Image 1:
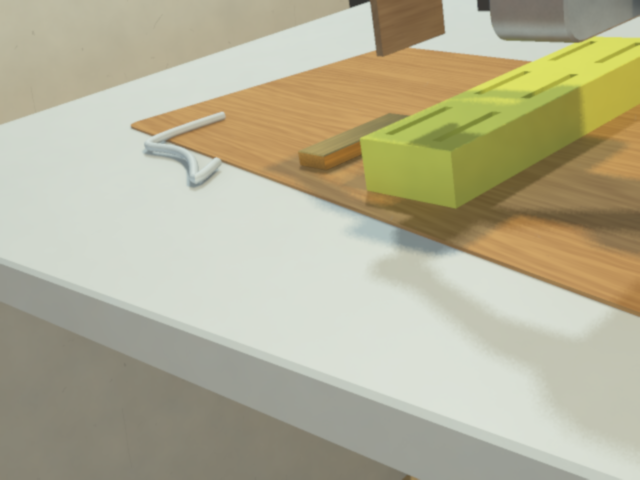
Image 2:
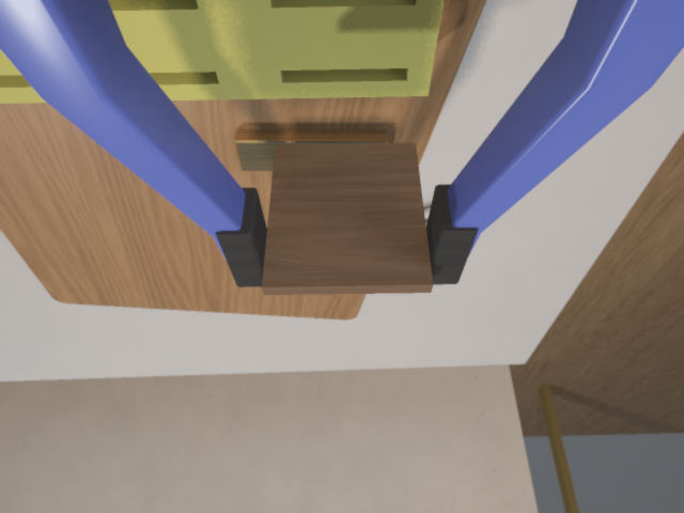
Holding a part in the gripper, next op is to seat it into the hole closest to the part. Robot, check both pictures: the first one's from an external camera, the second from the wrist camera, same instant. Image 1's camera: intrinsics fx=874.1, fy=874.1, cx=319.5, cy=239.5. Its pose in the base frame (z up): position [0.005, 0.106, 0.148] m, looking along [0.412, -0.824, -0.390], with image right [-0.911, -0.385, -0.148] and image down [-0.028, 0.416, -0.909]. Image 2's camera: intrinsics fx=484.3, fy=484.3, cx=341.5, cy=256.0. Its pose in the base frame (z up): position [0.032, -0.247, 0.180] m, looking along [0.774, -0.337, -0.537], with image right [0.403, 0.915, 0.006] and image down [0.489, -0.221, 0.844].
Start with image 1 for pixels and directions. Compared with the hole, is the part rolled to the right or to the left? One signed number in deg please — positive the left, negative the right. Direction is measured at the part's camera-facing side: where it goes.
0
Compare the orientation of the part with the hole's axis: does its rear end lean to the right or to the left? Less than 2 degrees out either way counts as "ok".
ok
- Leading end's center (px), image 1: (412, 44)
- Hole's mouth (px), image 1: (419, 120)
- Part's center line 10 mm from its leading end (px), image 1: (409, 23)
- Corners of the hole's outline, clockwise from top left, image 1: (384, 134), (445, 106), (453, 107), (392, 135)
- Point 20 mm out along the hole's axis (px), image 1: (415, 80)
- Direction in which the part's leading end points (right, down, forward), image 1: [0.15, 0.91, 0.39]
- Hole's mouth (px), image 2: (344, 75)
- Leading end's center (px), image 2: (345, 147)
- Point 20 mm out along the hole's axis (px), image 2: (344, 112)
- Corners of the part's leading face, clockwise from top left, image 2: (275, 144), (415, 142), (414, 151), (276, 153)
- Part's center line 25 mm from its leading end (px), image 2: (346, 208)
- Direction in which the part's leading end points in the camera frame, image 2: [-0.01, -0.84, 0.54]
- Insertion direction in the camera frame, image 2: [-0.01, -0.84, 0.54]
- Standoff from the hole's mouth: 37 mm
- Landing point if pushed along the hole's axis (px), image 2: (344, 75)
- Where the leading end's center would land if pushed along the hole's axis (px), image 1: (420, 120)
